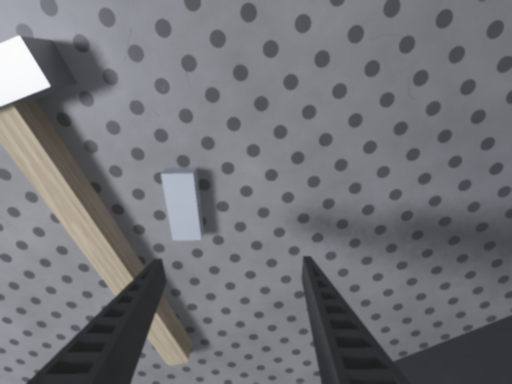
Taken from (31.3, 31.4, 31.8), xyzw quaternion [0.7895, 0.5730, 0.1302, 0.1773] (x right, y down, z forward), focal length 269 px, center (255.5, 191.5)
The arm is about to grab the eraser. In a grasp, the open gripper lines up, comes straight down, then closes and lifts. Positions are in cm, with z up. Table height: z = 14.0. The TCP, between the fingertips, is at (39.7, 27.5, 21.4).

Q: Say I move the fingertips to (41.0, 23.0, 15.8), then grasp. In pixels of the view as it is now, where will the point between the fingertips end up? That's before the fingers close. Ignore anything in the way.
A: (187, 244)

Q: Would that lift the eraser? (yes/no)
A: no

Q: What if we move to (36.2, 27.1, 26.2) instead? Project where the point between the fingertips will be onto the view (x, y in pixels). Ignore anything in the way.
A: (165, 295)

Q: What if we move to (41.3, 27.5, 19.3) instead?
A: (245, 264)

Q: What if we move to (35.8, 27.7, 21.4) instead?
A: (207, 201)

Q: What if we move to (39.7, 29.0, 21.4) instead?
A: (263, 261)

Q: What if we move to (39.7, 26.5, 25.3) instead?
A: (200, 347)

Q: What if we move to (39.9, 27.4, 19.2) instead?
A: (235, 245)

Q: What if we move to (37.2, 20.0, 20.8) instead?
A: (80, 261)

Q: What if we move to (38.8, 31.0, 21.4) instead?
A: (297, 236)
